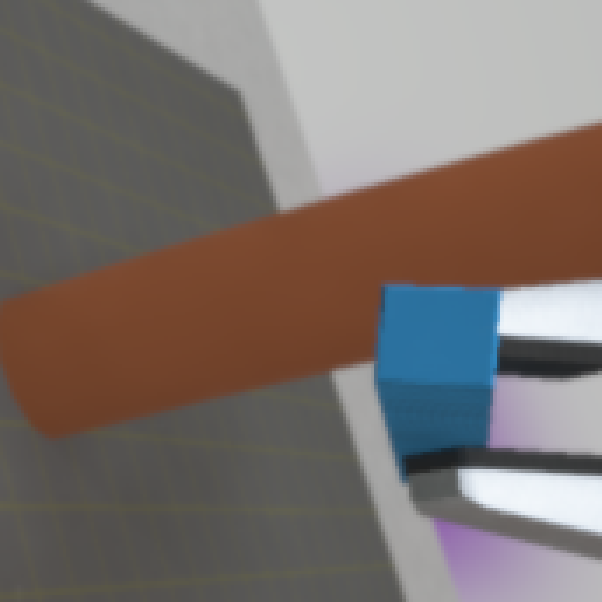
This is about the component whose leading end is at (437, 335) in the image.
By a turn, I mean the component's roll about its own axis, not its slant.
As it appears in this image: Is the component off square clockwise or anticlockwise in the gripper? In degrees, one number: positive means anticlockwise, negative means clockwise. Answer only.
-10
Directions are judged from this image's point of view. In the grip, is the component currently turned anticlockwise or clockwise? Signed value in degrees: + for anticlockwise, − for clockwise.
-10
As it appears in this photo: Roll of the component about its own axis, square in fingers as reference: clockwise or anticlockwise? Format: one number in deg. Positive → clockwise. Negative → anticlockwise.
10
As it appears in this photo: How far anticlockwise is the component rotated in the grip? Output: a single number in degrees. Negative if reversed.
-10
